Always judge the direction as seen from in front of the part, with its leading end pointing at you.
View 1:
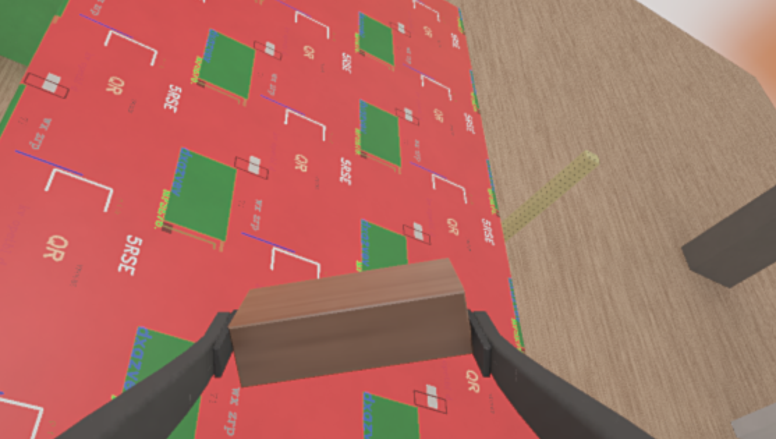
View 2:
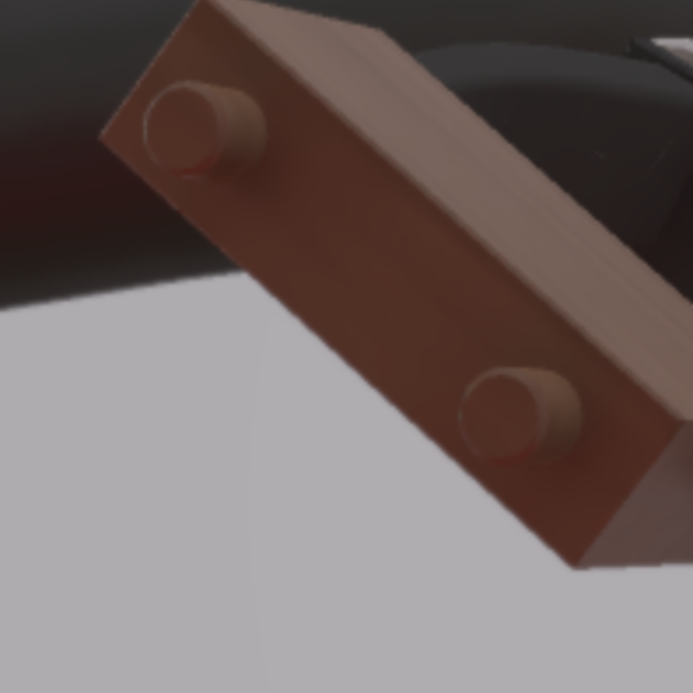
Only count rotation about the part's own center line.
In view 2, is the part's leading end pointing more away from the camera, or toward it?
toward
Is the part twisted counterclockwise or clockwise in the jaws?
clockwise
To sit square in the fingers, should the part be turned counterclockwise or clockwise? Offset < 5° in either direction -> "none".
counterclockwise
